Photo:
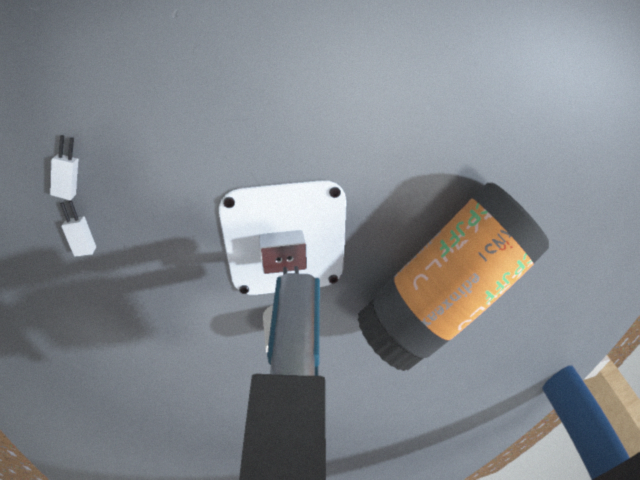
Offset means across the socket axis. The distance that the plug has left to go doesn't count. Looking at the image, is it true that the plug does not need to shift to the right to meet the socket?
Yes
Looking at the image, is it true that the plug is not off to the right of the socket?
No
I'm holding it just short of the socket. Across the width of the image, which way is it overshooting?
To the right.
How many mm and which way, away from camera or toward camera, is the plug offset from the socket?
3.1 mm away from the camera.
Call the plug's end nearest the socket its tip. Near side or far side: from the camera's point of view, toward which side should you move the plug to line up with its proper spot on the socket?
Near side
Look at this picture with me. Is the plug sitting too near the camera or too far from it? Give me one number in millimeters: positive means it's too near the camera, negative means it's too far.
-3.1 mm
